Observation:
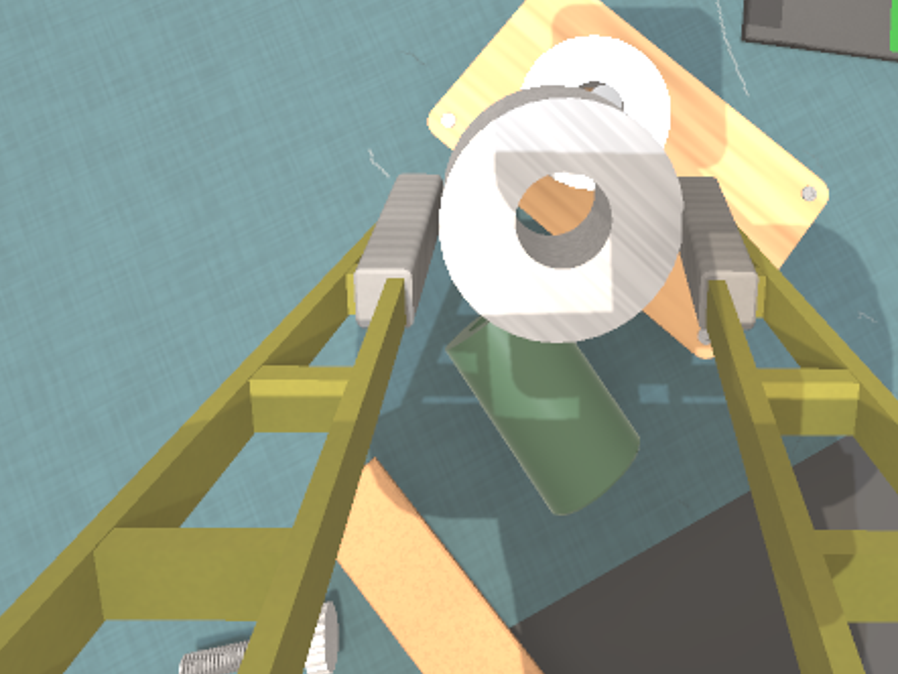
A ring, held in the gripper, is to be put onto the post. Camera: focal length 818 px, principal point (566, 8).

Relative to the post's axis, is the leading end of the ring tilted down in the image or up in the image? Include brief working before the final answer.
Leading end at (552, 192)
10 mm back along its center line: (558, 207)
If it were straight, that would be at (554, 193)
The difference has a component of 13.1 px down in the image
At about 6.03 px/mm, that's 13.1 / 6.03 = 2.2 mm
Its back end leans asin(2.2 / 10) = 13° that way, so its leading end points up in the image
Answer: Up
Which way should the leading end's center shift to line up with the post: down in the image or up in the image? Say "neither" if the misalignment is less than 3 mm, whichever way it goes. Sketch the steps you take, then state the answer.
Leading end at (552, 192), post at (605, 101)
Gap along the axis ≈ 29.5 mm
Pushed straight on, it lands at (547, 189)
Its miss has a component of 88.4 px down in the image
Scale that way ≈ 4.6 px/mm
Offset = 88.4 / 4.6 = 19.2 mm
Answer: Up
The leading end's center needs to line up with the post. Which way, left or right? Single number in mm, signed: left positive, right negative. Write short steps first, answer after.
Leading end at (552, 192), post at (605, 101)
Gap along the axis ≈ 29.5 mm
Pushed straight on, it lands at (547, 189)
Its miss has a component of 57.5 px left
Scale that way ≈ 4.53 px/mm
Offset = 57.5 / 4.53 = 12.7 mm
Answer: -12.7
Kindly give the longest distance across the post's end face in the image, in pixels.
34
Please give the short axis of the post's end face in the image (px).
33
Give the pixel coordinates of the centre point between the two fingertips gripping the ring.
(557, 198)
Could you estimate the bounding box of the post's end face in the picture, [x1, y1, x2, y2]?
[588, 84, 621, 118]
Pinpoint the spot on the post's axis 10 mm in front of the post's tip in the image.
(609, 97)
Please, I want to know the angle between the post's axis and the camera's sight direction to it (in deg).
7
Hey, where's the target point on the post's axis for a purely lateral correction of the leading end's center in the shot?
(620, 87)
